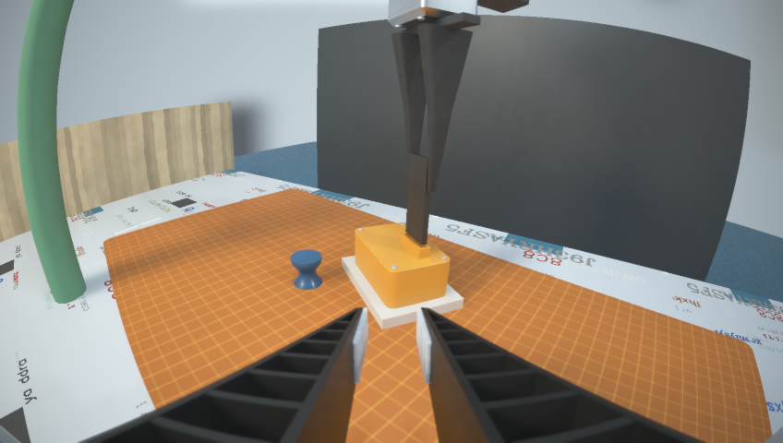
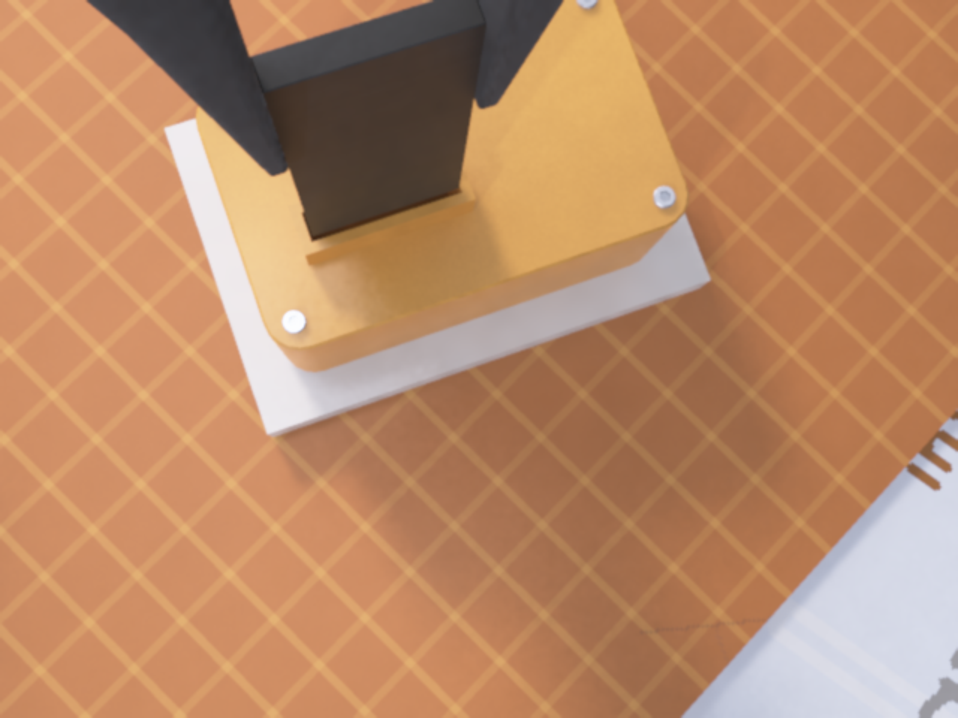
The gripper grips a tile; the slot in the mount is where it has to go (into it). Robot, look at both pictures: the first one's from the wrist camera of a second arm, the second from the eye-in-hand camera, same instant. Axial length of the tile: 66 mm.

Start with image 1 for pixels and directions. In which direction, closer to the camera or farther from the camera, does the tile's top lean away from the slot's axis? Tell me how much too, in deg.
0.0°

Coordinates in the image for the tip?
(415, 238)

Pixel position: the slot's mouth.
(415, 240)

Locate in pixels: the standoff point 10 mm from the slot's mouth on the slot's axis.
(416, 228)

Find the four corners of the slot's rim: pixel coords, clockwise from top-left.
(404, 233), (410, 232), (427, 247), (420, 248)

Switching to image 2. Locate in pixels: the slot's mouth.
(382, 202)

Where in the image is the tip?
(382, 200)

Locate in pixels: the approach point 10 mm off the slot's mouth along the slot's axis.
(381, 185)

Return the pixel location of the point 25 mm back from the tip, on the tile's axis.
(378, 153)

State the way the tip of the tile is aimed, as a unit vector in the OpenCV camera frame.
[-0.07, 0.14, 0.99]

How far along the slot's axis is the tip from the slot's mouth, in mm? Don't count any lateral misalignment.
1.9 mm

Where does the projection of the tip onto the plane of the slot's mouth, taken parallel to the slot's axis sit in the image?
(382, 203)

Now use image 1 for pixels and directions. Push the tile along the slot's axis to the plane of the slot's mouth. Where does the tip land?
(415, 240)

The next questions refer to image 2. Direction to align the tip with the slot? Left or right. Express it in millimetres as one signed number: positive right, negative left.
0.0
